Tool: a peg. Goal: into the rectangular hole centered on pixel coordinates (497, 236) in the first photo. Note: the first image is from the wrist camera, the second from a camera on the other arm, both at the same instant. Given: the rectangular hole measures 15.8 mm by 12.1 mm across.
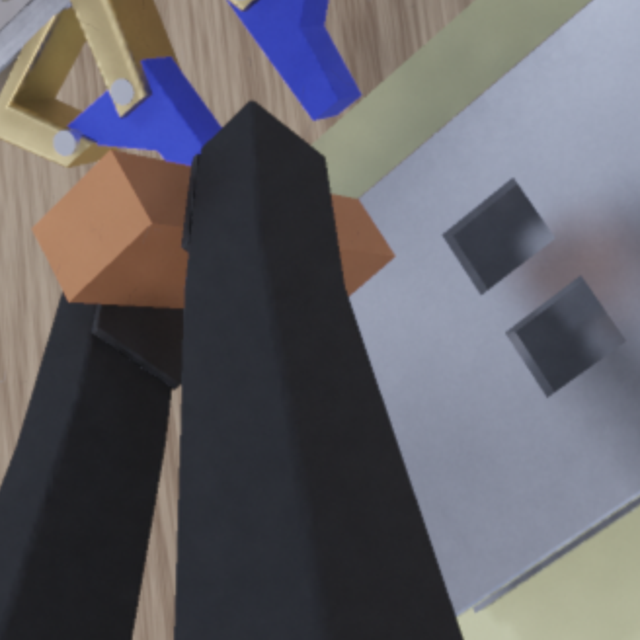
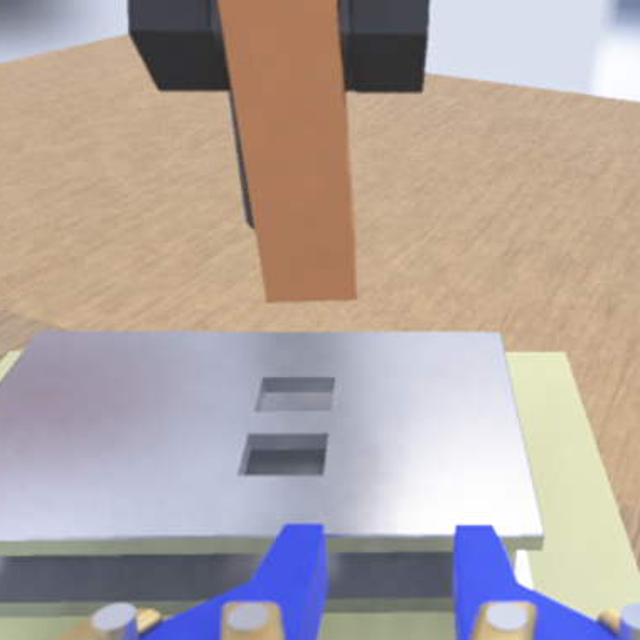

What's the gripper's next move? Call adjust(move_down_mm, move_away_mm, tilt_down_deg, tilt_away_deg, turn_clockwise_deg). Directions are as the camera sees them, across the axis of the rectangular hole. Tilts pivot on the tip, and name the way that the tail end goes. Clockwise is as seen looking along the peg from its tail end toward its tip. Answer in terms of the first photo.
adjust(-4.6, -6.9, 2, 0, 2)
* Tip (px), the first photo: (342, 257)
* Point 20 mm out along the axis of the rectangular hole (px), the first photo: (441, 231)
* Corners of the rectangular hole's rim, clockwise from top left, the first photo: (441, 234), (513, 176), (555, 238), (481, 295)
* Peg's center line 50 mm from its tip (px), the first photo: (111, 228)
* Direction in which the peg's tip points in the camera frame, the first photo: [0.54, 0.15, 0.83]
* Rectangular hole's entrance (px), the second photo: (284, 453)
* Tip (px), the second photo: (313, 284)
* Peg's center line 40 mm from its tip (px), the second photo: (282, 4)
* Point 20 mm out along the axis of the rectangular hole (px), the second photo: (273, 367)
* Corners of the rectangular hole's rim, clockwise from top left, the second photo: (248, 433), (328, 433), (323, 475), (236, 476)
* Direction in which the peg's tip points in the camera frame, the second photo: [0.00, 0.78, 0.63]
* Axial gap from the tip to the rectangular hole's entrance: 36.7 mm
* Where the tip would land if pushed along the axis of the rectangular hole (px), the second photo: (327, 456)
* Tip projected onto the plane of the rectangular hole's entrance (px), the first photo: (457, 262)
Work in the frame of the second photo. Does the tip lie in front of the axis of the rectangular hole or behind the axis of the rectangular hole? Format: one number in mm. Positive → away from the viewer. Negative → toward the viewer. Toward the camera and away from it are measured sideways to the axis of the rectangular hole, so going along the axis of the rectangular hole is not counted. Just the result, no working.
-2.1
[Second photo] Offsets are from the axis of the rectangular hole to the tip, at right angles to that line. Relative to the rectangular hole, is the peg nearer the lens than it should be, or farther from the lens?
Nearer
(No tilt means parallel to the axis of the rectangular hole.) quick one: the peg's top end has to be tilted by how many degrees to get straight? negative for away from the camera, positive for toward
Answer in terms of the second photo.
-2°
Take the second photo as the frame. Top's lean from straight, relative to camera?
2° toward the camera.
